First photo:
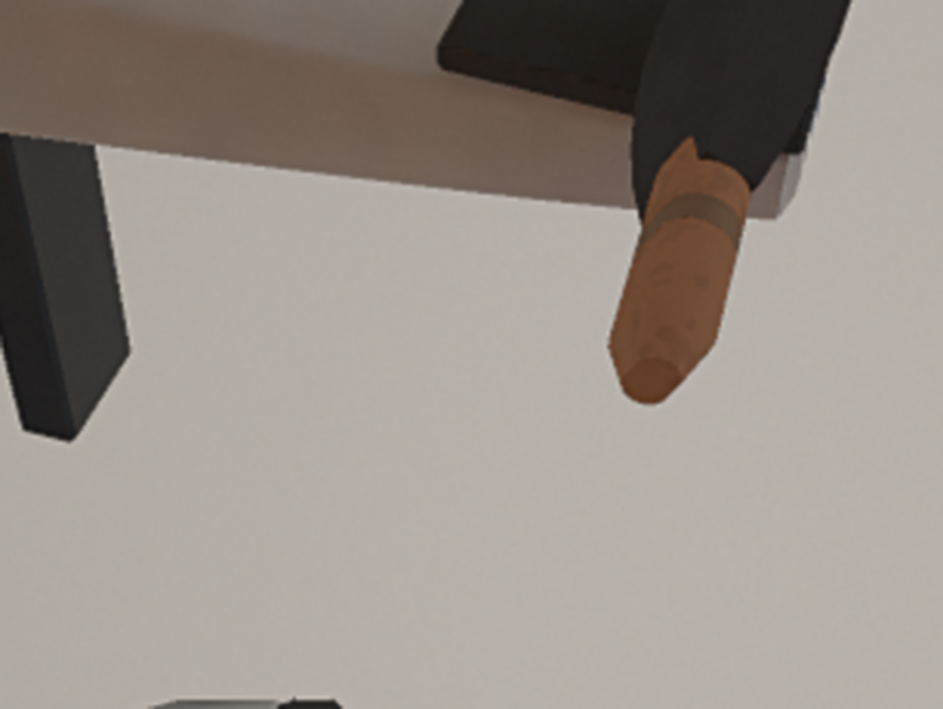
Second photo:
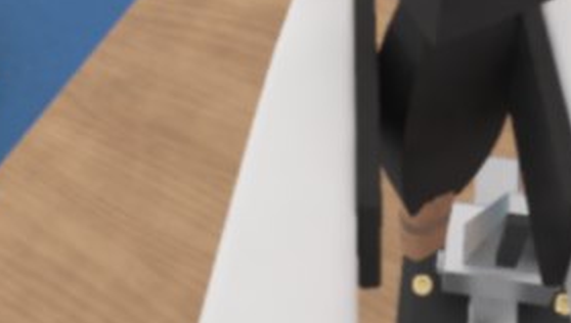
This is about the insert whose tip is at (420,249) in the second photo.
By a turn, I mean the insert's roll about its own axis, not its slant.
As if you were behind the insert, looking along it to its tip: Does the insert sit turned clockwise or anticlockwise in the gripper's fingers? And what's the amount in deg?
anticlockwise, 27°

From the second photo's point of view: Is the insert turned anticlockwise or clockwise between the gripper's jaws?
anticlockwise
